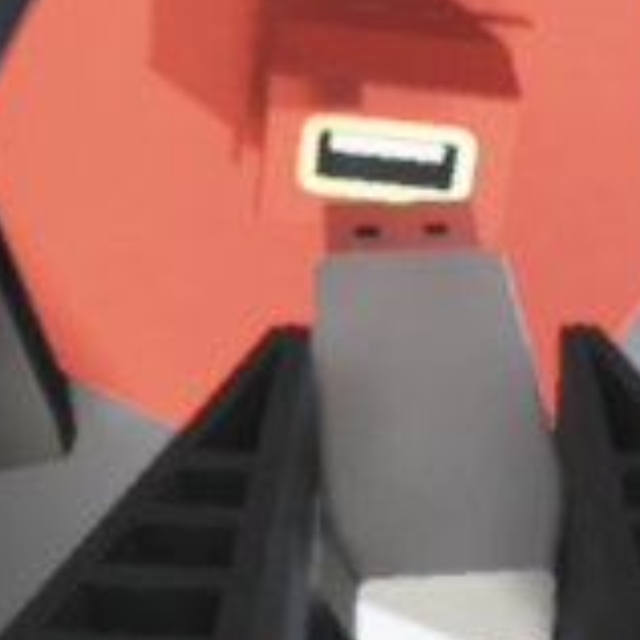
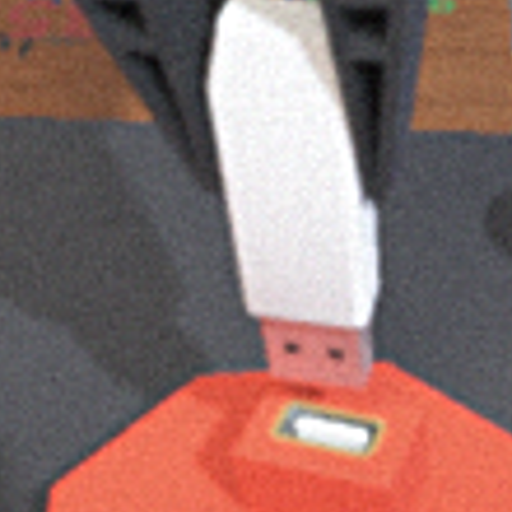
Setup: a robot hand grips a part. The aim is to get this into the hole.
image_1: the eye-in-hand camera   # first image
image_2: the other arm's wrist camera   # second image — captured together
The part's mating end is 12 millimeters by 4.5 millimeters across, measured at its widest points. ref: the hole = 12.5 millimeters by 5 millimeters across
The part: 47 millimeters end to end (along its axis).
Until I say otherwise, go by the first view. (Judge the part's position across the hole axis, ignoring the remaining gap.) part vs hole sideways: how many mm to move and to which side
0.7 mm, left
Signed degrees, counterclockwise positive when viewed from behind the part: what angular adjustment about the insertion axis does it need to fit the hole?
-8.0
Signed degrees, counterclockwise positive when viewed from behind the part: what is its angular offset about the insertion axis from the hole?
+8.0
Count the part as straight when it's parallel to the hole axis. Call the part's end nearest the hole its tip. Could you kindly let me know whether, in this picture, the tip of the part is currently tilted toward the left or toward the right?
The tip is tilted toward the left.
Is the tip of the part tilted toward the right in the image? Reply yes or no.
no
